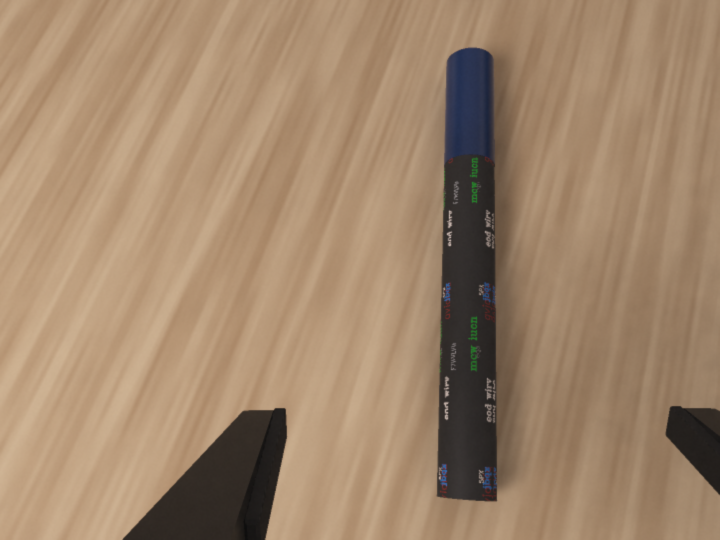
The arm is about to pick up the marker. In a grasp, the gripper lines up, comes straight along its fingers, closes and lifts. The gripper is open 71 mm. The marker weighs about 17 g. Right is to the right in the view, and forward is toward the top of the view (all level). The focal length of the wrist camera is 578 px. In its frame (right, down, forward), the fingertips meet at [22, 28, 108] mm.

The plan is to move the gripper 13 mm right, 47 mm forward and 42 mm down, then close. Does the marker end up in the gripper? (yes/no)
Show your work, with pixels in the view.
Open fingertips: [357, 258] and [608, 257]
Their height above the table: 21 mm
Way in: clear.
Between the pads: nothing. They close 4 mm short of it.
Answer: no
